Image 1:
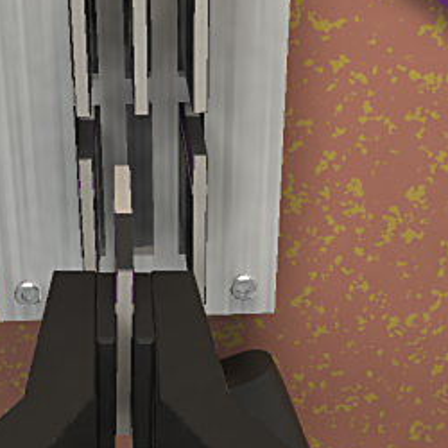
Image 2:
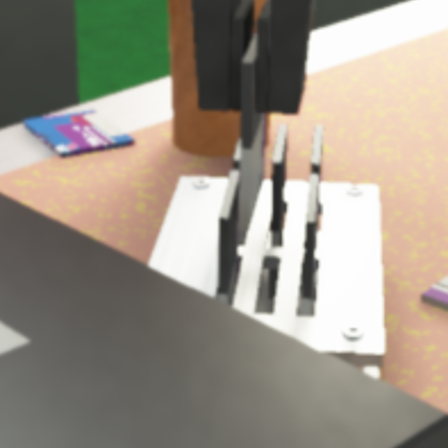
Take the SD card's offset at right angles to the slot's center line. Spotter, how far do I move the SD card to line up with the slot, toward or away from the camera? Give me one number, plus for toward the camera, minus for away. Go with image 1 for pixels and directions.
+1.8 mm
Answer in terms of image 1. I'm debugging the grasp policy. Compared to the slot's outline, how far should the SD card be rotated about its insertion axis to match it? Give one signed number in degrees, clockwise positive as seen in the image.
-2°
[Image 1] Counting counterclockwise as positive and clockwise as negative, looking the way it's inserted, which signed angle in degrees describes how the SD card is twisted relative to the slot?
-2°
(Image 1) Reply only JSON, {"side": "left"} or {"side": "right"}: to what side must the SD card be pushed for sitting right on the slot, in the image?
{"side": "right"}
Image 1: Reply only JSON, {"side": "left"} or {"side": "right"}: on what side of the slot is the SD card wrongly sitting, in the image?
{"side": "left"}
